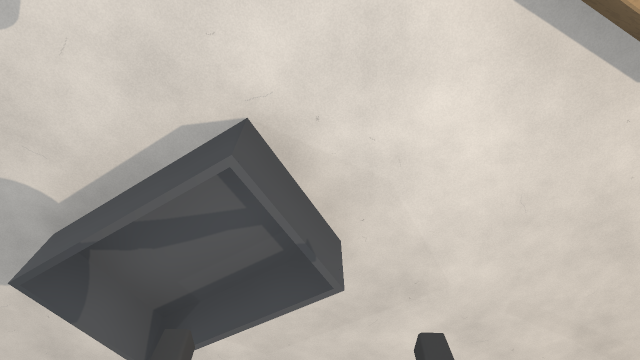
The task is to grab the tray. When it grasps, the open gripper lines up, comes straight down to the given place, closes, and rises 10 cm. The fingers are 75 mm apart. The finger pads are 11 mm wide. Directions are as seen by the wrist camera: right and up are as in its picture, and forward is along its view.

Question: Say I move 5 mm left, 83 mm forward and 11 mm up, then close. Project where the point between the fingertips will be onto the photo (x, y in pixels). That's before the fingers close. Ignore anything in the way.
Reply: [302, 256]

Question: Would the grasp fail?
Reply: No.

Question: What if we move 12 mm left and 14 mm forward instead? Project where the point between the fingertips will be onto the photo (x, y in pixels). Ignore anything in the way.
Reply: [275, 324]

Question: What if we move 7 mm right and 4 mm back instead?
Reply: [325, 346]
